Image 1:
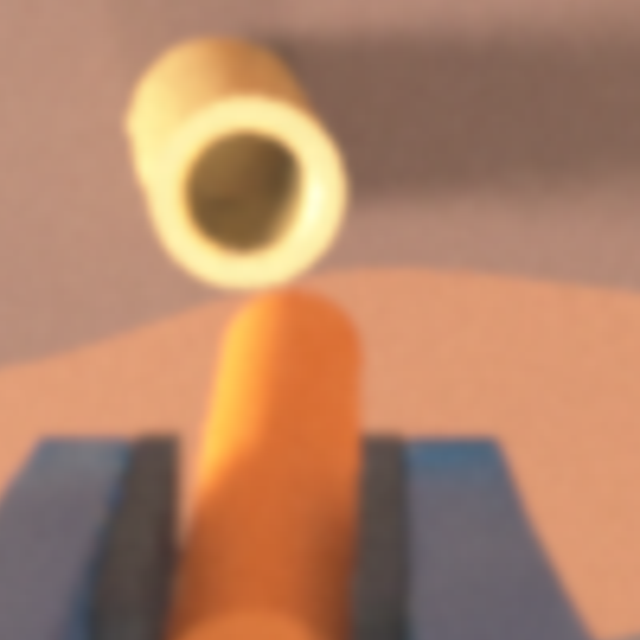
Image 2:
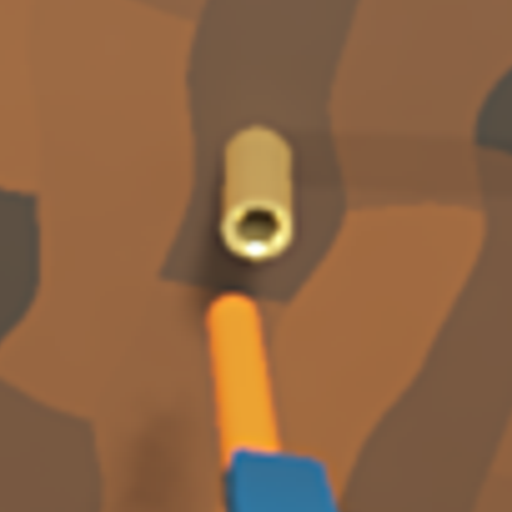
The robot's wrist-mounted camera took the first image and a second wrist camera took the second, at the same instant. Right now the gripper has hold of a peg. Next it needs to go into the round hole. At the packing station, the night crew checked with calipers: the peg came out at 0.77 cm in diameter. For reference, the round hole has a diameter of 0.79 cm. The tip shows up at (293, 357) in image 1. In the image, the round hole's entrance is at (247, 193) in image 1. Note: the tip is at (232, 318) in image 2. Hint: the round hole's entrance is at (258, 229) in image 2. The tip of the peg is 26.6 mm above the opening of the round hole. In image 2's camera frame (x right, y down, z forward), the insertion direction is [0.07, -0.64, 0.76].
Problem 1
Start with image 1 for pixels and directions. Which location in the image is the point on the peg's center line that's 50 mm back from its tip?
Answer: (270, 562)
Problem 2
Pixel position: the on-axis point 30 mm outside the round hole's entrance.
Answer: (288, 296)
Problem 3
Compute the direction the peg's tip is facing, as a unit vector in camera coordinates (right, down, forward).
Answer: [0.00, -0.14, 0.99]
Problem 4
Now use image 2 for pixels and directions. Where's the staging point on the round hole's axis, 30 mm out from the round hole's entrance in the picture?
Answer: (259, 333)
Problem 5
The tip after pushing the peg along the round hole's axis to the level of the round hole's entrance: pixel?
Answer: (233, 227)
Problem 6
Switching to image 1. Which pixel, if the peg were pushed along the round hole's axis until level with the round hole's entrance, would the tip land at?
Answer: (256, 260)
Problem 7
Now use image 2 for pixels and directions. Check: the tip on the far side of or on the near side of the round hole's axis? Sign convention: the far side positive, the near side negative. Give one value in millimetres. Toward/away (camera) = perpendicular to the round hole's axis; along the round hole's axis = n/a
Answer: 0
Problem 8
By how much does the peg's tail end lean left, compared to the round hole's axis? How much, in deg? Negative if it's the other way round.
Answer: -4
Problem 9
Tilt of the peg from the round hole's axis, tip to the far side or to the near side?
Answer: Far side
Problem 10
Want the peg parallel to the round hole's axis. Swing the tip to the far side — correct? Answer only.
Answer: No
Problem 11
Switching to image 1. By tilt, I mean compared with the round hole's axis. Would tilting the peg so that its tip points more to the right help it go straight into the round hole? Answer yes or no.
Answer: no
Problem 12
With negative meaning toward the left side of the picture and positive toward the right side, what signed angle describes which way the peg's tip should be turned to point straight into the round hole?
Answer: -6°
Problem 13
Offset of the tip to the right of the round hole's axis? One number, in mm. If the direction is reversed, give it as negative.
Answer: 1
